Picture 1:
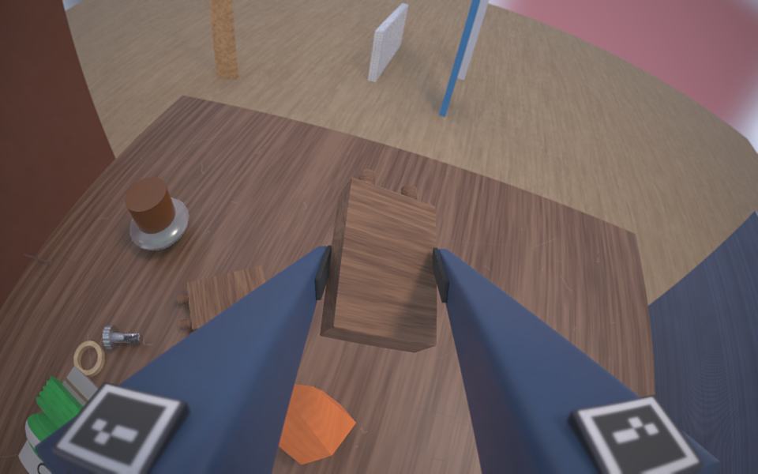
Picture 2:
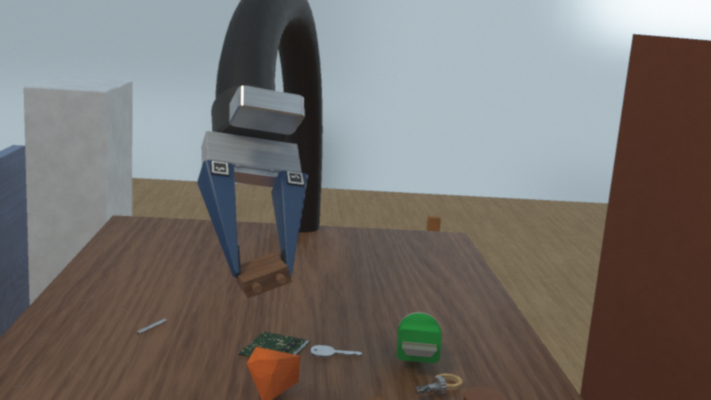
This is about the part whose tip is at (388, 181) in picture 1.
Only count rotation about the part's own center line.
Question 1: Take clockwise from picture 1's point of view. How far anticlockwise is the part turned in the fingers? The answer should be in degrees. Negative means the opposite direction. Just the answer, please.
-26
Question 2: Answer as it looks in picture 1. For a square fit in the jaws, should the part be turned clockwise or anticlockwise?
anticlockwise
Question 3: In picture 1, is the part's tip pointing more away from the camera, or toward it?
away
